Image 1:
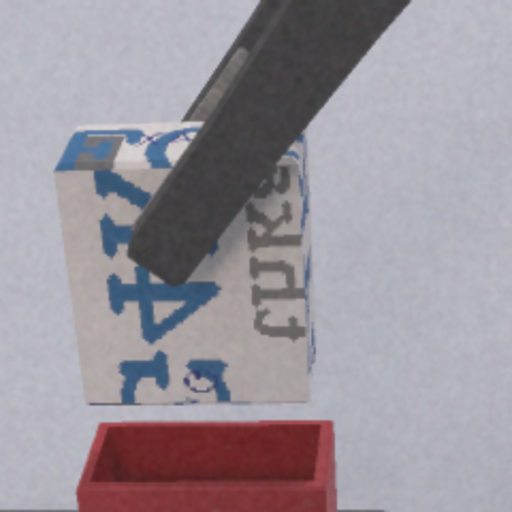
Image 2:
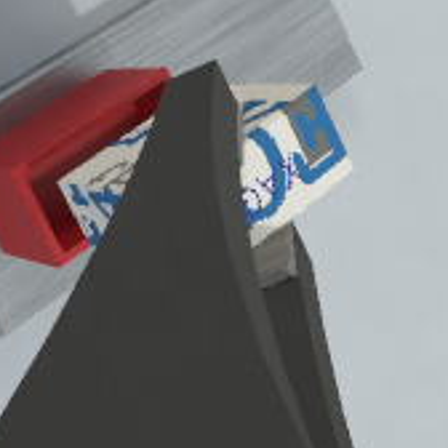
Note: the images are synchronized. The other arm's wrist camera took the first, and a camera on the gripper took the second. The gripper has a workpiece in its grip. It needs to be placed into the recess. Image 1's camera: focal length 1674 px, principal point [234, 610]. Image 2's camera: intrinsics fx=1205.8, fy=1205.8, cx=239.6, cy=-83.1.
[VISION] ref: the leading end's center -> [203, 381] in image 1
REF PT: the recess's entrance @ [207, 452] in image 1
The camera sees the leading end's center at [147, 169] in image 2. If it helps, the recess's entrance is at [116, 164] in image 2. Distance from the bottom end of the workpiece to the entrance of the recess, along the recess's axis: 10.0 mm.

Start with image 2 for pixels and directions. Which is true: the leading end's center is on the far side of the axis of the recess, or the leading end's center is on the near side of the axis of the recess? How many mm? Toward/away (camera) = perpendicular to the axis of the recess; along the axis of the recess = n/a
near side, 0.1 mm
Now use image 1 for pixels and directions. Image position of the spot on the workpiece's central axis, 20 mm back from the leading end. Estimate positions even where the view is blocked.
[189, 227]
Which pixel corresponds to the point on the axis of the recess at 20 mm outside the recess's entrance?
[194, 307]
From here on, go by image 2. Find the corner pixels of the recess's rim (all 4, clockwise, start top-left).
[23, 174], [164, 80], [200, 155], [64, 254]
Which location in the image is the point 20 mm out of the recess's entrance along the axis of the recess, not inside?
[184, 171]
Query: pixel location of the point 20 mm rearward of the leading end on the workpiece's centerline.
[222, 177]
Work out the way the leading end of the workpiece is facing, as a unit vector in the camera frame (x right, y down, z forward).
[-0.56, 0.12, 0.82]
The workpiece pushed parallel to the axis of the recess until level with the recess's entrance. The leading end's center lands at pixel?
[115, 166]
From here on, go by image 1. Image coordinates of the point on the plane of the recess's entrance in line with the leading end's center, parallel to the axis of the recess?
[209, 451]
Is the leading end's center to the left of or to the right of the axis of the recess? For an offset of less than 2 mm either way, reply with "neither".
neither
